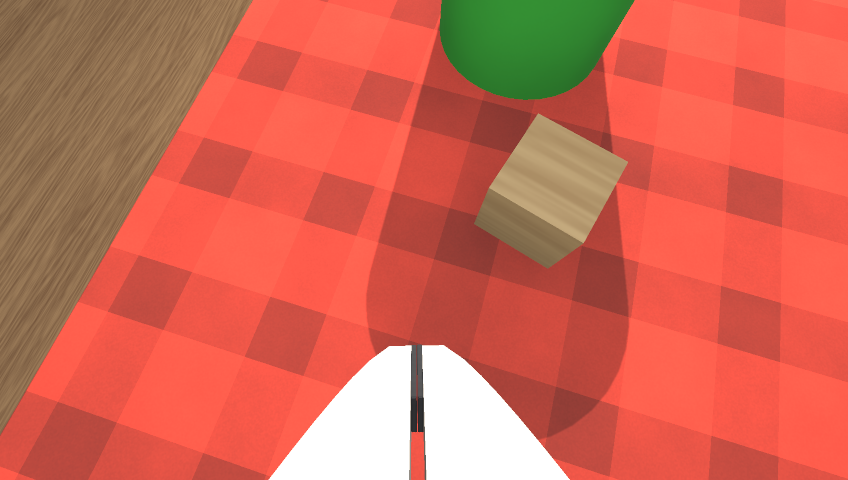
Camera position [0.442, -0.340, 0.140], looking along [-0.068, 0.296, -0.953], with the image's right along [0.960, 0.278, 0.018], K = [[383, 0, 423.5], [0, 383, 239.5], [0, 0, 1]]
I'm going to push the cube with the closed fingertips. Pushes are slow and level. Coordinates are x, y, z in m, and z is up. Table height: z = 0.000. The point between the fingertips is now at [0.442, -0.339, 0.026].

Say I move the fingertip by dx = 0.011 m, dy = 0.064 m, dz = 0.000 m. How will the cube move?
It slides, and turns clockwise by about 30° (seen from above).

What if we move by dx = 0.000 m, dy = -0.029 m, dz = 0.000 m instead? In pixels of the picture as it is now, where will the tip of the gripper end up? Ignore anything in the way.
[385, 472]

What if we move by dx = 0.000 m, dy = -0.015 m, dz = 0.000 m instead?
[401, 415]

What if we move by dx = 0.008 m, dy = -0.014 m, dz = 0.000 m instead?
[431, 420]
